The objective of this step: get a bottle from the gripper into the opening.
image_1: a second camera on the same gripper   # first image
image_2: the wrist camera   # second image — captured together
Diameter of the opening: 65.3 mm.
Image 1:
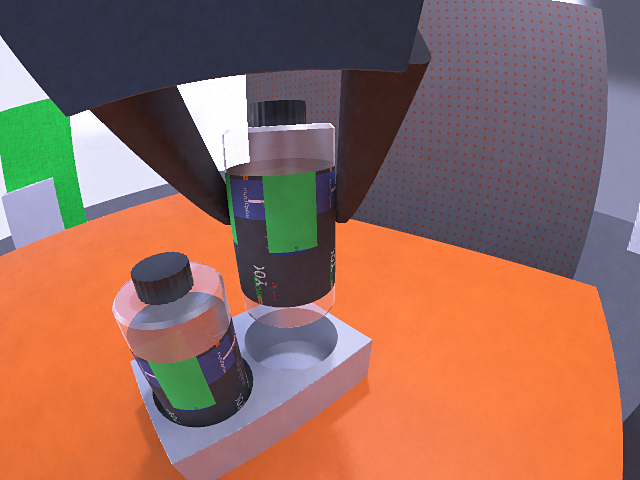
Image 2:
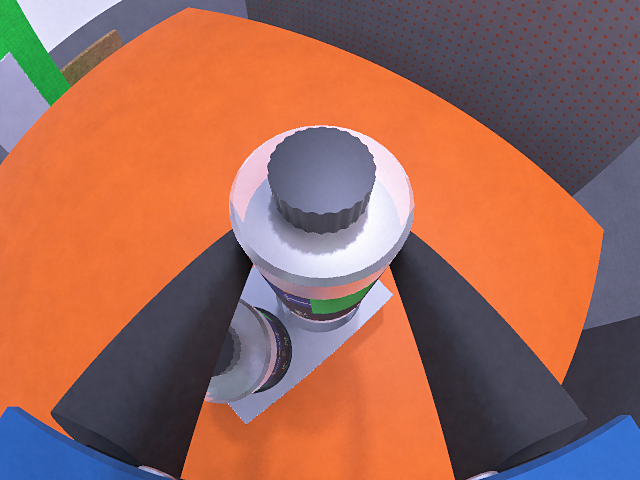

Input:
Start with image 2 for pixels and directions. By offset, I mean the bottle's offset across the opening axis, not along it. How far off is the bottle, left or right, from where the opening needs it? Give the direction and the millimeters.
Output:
1.5 mm right

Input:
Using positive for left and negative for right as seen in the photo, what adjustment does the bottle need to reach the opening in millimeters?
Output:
+1.5 mm

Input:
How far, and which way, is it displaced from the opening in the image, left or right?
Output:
1.5 mm right
